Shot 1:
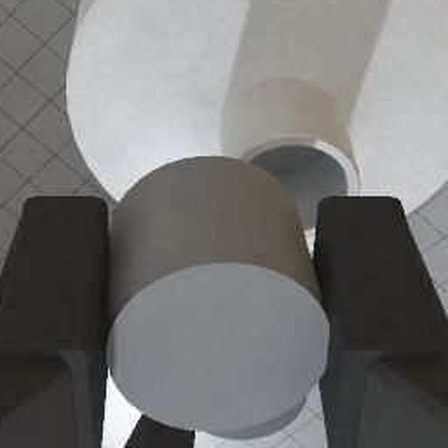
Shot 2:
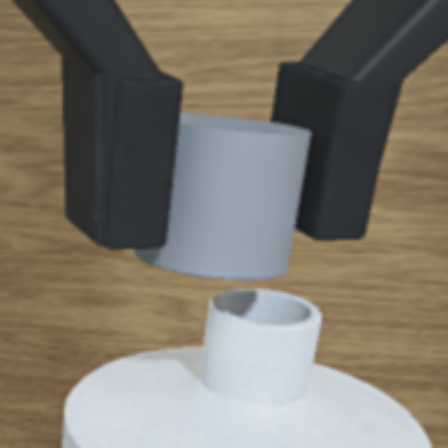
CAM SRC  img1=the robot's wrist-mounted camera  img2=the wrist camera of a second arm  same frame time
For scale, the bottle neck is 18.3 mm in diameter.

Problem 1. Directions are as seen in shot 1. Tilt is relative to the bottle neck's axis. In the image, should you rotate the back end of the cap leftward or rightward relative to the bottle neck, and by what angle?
Leftward, 4°

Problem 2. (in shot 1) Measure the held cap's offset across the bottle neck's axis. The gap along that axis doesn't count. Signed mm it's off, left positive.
11 mm

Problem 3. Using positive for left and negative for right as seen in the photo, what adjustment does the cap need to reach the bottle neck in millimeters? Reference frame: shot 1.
-11 mm

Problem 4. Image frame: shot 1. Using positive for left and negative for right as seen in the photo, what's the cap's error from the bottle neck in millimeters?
+11 mm

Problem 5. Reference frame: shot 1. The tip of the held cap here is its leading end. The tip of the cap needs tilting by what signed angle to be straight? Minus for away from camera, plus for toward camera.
+5°

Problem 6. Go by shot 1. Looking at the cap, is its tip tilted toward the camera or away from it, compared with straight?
away

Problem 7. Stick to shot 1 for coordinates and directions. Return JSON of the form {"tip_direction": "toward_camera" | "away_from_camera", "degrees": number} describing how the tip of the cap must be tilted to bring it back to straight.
{"tip_direction": "toward_camera", "degrees": 5}
